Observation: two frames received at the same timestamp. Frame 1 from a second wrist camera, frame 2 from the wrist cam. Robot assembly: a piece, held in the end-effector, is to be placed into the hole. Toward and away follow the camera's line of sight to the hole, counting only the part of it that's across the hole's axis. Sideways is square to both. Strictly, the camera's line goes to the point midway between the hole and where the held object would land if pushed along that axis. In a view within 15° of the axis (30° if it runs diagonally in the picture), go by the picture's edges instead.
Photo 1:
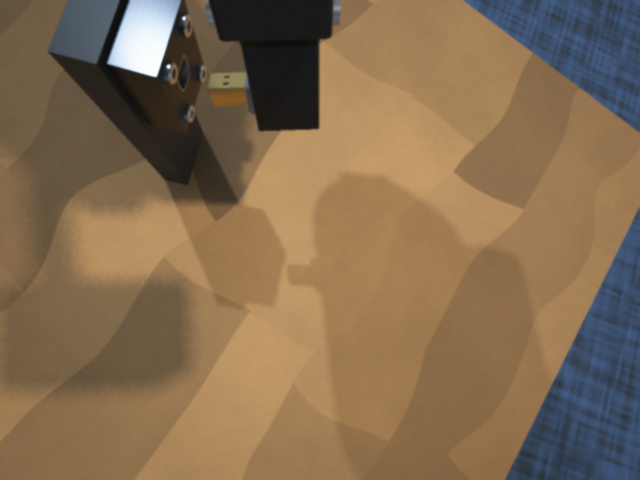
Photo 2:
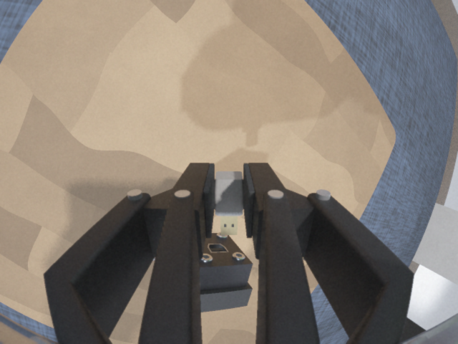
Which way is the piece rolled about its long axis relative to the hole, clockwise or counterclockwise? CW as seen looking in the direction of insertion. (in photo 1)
clockwise

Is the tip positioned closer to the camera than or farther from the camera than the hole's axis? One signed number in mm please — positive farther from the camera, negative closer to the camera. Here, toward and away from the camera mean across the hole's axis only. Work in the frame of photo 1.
-3.3

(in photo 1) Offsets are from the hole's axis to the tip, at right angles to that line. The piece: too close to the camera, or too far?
Too close

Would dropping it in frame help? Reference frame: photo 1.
No

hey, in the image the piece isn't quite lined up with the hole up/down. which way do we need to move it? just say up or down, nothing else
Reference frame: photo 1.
up

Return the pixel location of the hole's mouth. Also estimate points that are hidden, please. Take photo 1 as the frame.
(183, 75)

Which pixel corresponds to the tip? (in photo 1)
(211, 91)

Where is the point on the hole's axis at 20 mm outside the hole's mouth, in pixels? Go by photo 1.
(242, 90)

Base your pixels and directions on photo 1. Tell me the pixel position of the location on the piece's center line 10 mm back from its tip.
(242, 90)

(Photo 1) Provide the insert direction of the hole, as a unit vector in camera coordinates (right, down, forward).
[-0.97, -0.22, -0.10]

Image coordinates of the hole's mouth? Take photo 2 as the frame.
(217, 247)

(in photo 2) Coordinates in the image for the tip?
(228, 230)

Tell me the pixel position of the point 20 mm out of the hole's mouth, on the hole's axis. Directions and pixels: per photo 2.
(224, 212)

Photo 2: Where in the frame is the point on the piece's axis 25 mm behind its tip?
(228, 185)

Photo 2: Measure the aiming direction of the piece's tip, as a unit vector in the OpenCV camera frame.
[0.00, 0.93, 0.36]

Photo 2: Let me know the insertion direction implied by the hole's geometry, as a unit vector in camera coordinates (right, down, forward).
[-0.19, 0.97, 0.16]

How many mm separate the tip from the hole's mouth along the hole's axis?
10.7 mm

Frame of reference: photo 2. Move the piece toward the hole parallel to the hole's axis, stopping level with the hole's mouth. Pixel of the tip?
(225, 249)

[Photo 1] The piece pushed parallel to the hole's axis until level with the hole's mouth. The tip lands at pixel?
(179, 82)
